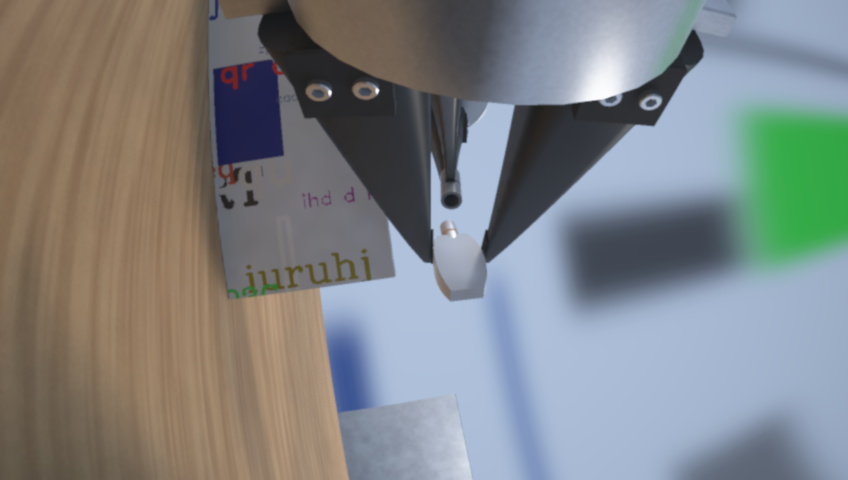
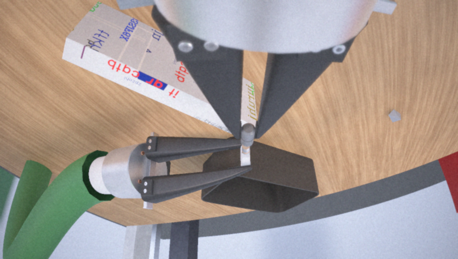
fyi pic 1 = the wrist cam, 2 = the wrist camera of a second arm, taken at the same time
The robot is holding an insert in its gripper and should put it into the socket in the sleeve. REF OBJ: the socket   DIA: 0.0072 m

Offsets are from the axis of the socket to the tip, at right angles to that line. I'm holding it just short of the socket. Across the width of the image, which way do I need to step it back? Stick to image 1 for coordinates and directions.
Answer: To the right.
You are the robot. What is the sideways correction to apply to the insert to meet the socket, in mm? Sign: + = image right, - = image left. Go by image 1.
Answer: +2.3 mm
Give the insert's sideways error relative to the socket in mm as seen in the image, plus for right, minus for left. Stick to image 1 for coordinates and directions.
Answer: -2.3 mm
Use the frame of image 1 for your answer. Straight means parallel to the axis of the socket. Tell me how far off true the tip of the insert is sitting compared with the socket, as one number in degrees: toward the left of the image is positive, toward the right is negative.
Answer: 9°
